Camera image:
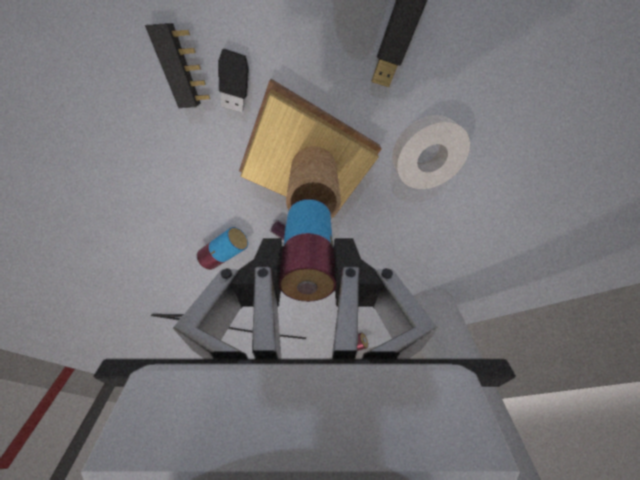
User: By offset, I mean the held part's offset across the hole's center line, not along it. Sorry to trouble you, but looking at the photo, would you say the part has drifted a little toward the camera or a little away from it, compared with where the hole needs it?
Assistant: away
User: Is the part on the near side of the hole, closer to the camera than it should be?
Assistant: No
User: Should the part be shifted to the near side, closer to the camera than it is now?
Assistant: Yes
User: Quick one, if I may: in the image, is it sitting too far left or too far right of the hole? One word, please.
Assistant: left
